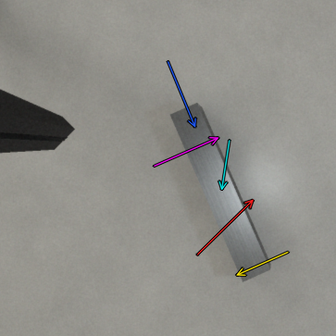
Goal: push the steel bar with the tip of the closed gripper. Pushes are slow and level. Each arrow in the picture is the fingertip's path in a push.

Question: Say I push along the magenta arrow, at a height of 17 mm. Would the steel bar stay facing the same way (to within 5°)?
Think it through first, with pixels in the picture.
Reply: The push goes from (154, 166) to (217, 138).
In the picture, it goes mostly right.
The center of mass is at (221, 191).
The push's line passes above the center of mass.
Pushing right, above the center of mass, turns it clockwise.
Answer: No.
